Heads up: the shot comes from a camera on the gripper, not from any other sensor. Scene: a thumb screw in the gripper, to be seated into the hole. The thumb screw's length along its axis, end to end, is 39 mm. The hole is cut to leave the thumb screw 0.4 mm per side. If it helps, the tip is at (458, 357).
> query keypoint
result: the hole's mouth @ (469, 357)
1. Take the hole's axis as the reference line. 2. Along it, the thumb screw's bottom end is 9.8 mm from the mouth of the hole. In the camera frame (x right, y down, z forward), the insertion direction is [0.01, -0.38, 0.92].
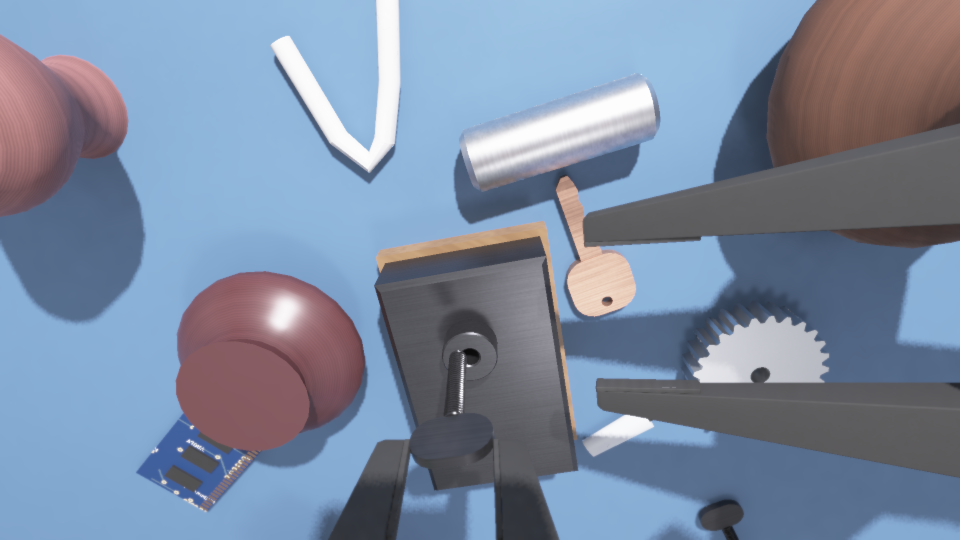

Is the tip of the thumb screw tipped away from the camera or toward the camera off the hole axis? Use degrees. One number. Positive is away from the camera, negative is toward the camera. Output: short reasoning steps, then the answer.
If it were straight, the thumb screw would be seen about 32° from end-on
It's seen about 34° from end-on
Its tail end leans 34 - 32 = 2° away from the camera, so its tip points toward the camera
Answer: -2
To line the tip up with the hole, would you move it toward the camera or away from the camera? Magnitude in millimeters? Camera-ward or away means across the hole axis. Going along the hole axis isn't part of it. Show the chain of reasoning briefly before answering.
Tip at (458, 357), hole at (469, 357)
Gap along the axis ≈ 9.8 mm
Pushed straight in, it lands at (459, 339)
Its miss has a component of 17.5 px toward the camera
Scale that way ≈ 2.89 px/mm
Offset = 17.5 / 2.89 = 6.1 mm
Answer: Away, 6.1 mm
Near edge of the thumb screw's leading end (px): (458, 350)
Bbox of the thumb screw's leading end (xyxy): [449, 350, 466, 364]
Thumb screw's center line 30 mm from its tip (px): (452, 432)
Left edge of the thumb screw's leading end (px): (449, 356)
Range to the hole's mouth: 15.5 cm
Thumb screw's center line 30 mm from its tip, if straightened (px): (451, 429)
